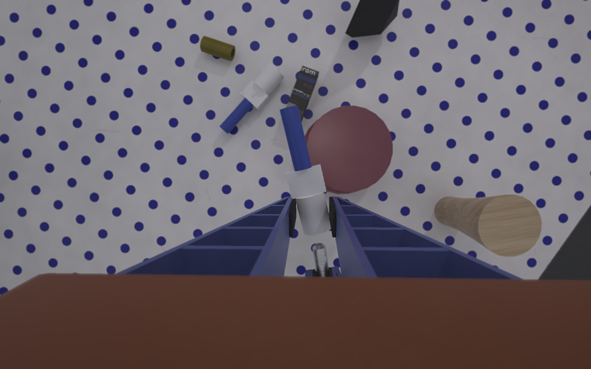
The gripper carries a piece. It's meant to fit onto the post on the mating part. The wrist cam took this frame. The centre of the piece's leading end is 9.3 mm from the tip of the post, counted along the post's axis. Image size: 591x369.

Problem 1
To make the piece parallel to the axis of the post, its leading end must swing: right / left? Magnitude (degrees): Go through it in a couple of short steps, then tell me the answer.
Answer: Leading end at (317, 229)
50 mm back along its center line: (297, 144)
If it were straight, that would be at (303, 143)
The difference has a component of 6.7 px left
At about 1.83 px/mm, that's 6.7 / 1.83 = 3.7 mm
Its tail end leans asin(3.7 / 50) = 4° that way, so its leading end points right
Answer: Left, 4 degrees
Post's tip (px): (318, 244)
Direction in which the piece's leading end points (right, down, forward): [0.23, 0.96, 0.16]
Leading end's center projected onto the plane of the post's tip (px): (320, 244)
